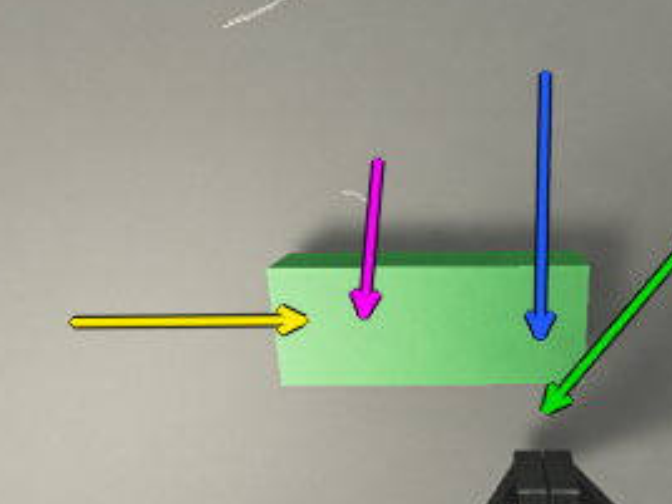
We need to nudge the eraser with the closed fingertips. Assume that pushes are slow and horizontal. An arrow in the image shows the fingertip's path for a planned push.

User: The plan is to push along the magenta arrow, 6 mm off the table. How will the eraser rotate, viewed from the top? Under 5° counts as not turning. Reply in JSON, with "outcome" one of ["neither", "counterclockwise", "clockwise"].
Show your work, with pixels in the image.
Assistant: The push goes from [378, 162] to [363, 313].
In the image, it goes mostly down.
The center of mass is at [433, 316].
The push's line passes left of the center of mass.
Pushing down, left of the center of mass, turns it counterclockwise.
Answer: {"outcome": "counterclockwise"}
